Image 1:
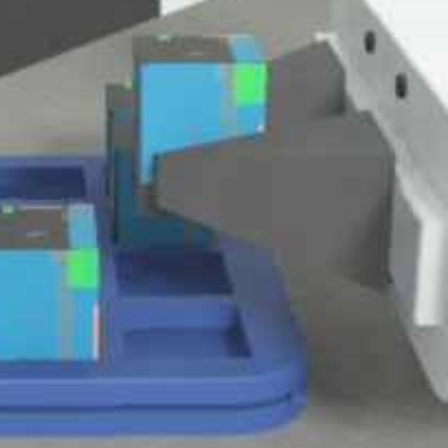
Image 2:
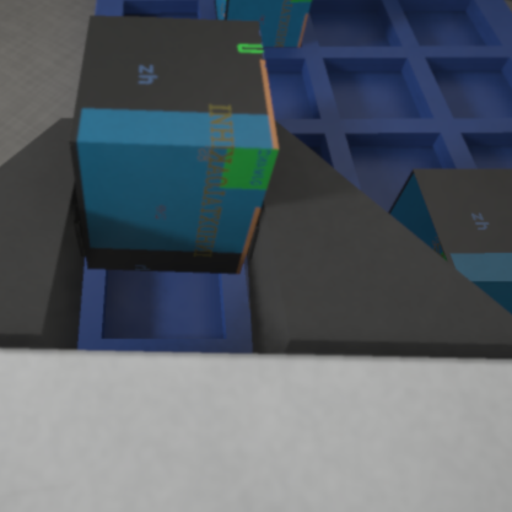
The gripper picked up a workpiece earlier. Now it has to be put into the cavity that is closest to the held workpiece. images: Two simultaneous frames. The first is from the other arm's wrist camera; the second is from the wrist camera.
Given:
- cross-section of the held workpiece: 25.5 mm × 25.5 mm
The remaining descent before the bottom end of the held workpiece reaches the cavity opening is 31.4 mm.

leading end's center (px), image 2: (164, 208)
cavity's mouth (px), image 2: (163, 281)
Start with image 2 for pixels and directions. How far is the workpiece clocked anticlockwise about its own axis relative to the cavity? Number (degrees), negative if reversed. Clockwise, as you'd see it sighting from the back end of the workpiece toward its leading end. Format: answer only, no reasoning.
-1
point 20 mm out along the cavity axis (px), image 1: (185, 246)
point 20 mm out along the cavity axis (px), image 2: (163, 234)
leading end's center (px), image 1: (194, 196)
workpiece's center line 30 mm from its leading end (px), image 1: (196, 58)
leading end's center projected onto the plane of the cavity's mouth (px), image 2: (164, 287)
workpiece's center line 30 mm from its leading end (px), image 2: (173, 85)
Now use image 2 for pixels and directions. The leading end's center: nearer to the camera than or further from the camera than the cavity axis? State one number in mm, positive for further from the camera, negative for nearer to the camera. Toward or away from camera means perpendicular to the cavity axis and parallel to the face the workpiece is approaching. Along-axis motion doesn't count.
-1.6
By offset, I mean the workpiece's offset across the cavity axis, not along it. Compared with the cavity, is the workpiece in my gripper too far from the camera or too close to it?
It's too close to the camera.
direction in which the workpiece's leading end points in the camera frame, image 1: [0.02, 0.96, 0.28]
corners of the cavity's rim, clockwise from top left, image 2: (108, 231), (217, 231), (226, 338), (101, 338)
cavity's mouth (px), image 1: (184, 331)
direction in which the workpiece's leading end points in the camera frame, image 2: [-0.02, 0.63, 0.78]
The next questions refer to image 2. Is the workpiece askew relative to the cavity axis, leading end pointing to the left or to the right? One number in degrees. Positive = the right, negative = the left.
-2
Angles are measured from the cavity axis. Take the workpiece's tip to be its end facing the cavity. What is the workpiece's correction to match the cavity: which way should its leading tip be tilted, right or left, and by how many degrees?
Right, 2 degrees
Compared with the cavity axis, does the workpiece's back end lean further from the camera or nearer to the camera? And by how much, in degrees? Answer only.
0°
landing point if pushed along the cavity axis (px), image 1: (191, 330)
